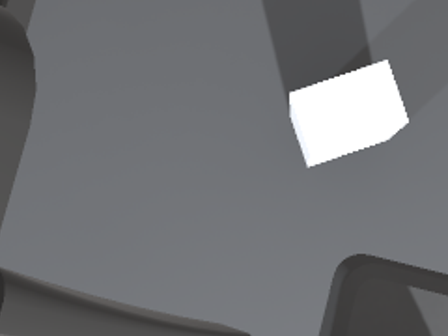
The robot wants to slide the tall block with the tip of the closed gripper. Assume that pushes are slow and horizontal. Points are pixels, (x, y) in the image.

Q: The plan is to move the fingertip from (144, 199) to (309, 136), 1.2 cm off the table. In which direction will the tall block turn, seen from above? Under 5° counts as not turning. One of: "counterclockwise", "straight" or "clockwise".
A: straight
